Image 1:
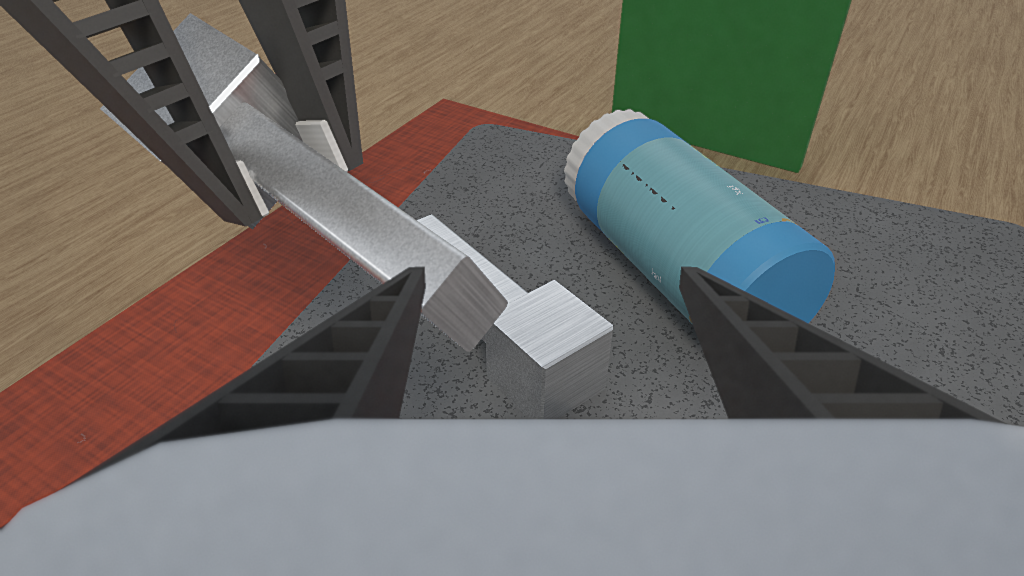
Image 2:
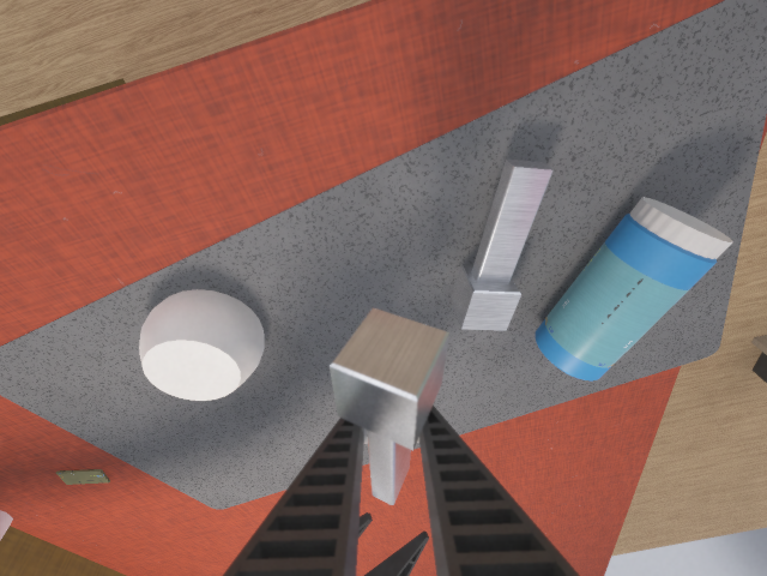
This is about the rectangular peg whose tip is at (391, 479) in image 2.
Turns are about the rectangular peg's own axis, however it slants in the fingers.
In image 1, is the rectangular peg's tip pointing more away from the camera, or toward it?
Toward
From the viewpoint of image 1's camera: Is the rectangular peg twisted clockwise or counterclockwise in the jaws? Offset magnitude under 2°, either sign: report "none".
Counterclockwise
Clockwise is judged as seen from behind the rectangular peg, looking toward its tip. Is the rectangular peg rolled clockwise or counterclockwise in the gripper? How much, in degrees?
Clockwise, 26.8°
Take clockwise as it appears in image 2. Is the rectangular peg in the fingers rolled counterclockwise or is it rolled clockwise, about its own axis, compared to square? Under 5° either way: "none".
Clockwise
